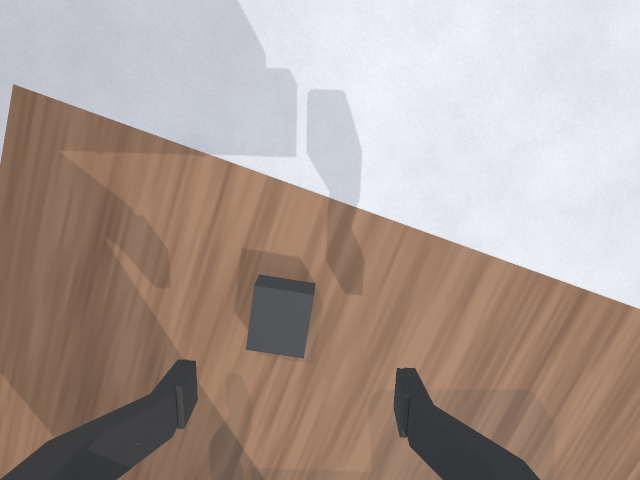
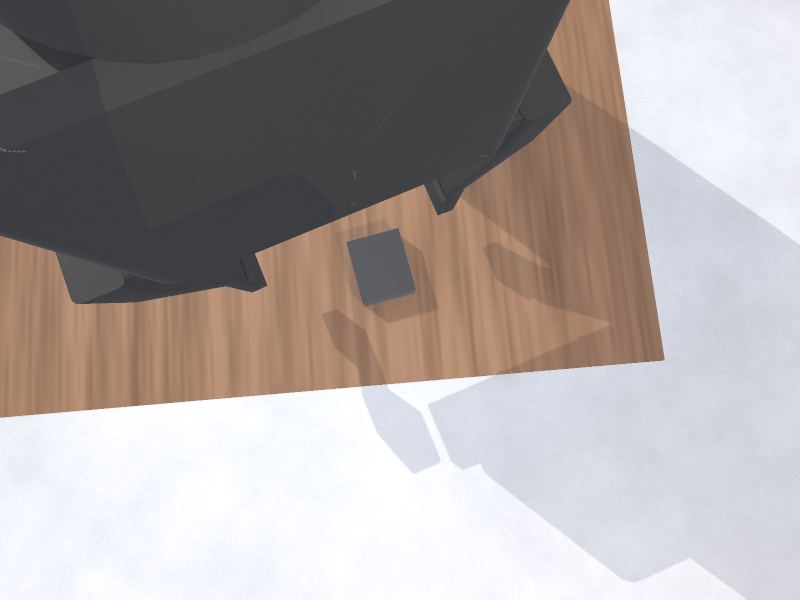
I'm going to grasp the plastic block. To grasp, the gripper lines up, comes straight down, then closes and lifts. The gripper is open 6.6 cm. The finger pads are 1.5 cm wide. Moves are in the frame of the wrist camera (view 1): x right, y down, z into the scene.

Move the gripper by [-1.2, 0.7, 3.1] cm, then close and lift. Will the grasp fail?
Yes

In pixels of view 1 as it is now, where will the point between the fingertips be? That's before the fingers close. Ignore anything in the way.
[269, 375]

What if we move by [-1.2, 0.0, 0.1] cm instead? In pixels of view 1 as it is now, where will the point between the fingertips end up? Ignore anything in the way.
[259, 382]

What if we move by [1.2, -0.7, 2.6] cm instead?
[329, 346]
